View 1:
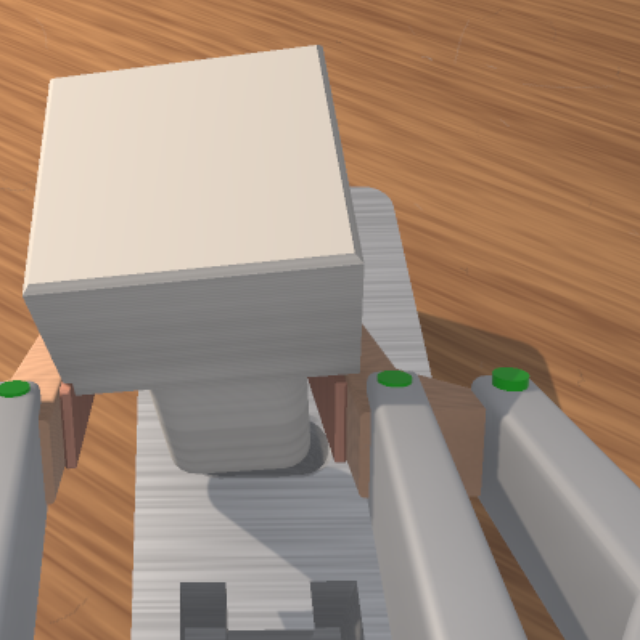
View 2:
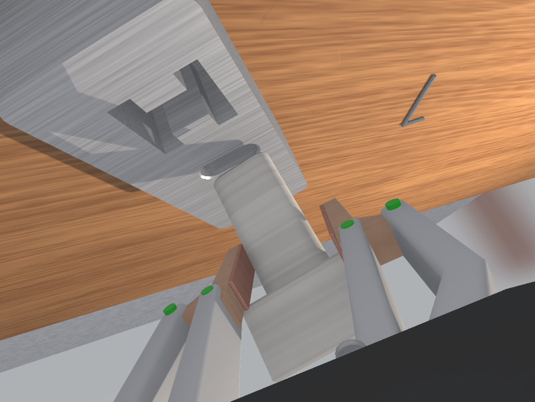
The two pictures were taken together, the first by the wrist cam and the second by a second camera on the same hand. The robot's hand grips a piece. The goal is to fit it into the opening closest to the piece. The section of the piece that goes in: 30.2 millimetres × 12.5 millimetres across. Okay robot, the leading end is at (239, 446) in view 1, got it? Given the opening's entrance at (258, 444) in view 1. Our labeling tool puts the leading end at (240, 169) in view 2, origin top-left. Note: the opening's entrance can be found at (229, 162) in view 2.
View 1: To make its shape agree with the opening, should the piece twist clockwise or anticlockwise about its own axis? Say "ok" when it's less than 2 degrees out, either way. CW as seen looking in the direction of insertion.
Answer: ok
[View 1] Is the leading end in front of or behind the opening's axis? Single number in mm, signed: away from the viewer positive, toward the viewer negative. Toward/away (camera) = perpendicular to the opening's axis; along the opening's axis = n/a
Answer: -5.5
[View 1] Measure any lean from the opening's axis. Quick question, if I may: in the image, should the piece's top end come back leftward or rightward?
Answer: It should come back 6° rightward.
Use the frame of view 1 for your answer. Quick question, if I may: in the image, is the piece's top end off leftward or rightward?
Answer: It is off 6° leftward.
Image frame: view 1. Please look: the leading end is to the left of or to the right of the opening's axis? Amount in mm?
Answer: Left, 4.1 mm
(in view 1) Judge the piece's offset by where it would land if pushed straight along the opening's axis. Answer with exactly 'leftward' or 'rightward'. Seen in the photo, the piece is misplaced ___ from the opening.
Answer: leftward
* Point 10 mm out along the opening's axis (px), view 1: (259, 423)
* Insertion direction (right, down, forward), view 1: [0.06, 0.63, 0.77]
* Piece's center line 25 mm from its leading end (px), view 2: (263, 212)
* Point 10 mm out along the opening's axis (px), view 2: (236, 178)
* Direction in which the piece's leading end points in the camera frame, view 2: [-0.45, -0.81, 0.39]
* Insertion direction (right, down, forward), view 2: [-0.36, -0.85, 0.38]
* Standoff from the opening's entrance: 9.2 mm
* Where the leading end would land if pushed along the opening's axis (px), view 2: (233, 153)
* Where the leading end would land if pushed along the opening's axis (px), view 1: (238, 465)
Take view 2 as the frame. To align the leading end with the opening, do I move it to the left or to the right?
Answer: Left
